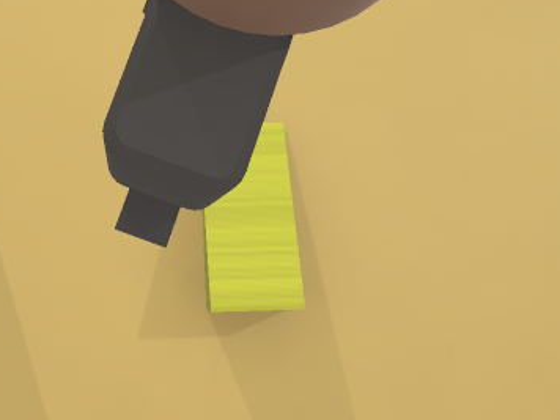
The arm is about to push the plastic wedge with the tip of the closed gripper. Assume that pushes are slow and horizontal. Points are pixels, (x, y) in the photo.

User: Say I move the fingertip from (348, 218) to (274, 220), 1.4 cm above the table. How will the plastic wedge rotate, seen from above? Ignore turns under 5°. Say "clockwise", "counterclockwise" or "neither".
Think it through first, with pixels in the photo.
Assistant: In the photo, it goes mostly left.
The center of mass is at (248, 238).
The push's line passes above the center of mass.
Pushing left, above the center of mass, turns it counterclockwise.
Answer: counterclockwise
